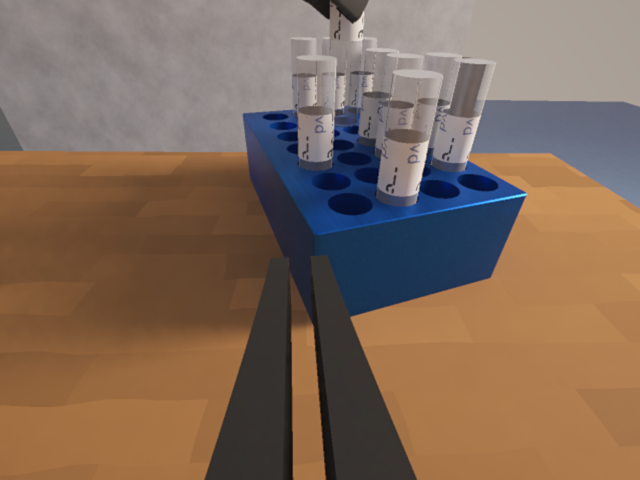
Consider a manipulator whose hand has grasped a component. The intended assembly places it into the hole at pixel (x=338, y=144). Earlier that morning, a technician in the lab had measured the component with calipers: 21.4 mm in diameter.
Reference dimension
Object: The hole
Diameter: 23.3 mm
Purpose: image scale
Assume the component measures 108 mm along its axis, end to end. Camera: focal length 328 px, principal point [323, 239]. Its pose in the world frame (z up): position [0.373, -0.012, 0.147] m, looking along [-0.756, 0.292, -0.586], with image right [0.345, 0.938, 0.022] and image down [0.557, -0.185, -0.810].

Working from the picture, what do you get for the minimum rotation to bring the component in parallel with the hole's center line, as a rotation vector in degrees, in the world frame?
[-1, -1, 0]

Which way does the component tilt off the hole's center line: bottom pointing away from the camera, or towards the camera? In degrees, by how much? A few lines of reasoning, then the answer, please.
If it were straight, the component would be seen about 74° from end-on
It's seen about 73° from end-on
Its tail end leans 74 - 73 = 1° towards the camera, so its bottom points away from the camera
Answer: 1° away

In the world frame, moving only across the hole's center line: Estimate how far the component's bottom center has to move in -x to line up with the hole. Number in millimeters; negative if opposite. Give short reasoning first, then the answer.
Move right ≈ -2.0 mm, along [0.40, 0.92, 0.00]
Move away from the camera ≈ -17.7 mm, along [-0.92, 0.40, 0.00]
x: -2.0 × 0.4 + -17.7 × -0.92 = 15.5 mm
Answer: -15.5

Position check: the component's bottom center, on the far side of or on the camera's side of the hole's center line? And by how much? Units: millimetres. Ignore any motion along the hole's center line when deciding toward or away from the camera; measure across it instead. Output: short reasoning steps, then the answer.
Bottom at [342, 123], hole at [338, 144]
Gap along the axis ≈ 10.3 mm
Pushed straight in, it lands at [341, 136]
Its miss has a component of 8.0 px away from the camera
Scale that way ≈ 0.45 px/mm
Offset = 8.0 / 0.45 = 17.8 mm
Answer: 17.8 mm to the far side

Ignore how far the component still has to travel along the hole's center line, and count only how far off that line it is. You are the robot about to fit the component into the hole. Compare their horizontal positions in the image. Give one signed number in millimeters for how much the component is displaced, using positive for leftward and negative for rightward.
-2.0 mm

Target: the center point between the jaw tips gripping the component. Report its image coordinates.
[349, 8]

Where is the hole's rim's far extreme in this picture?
[339, 139]

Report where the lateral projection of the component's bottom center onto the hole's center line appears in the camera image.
[339, 130]

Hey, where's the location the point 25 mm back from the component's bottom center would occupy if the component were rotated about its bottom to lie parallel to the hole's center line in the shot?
[344, 87]
